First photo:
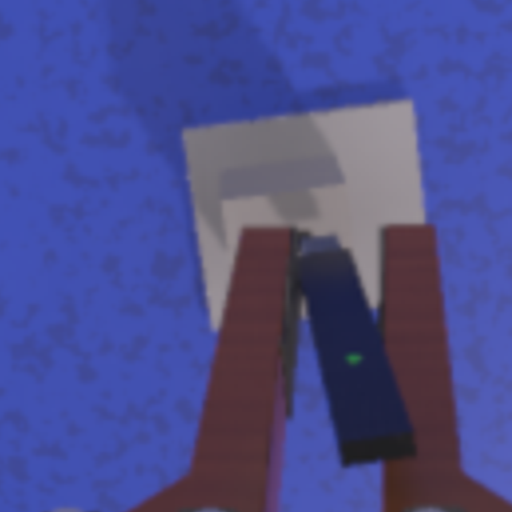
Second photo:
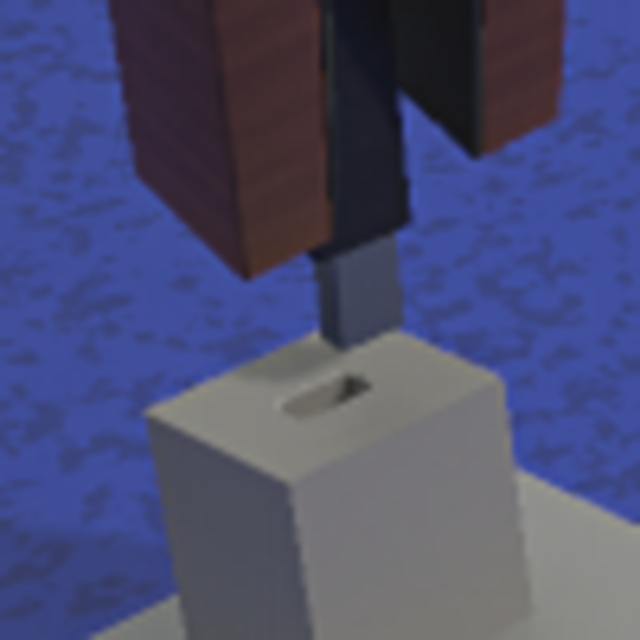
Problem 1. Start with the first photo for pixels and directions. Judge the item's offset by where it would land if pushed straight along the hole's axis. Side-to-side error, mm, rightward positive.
4 mm
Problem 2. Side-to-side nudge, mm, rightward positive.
-4 mm
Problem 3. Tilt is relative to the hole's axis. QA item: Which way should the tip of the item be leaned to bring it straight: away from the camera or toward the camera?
The tip should be leaned 2° away from the camera.
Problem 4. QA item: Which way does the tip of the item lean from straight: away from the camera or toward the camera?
The tip leans 2° toward the camera.
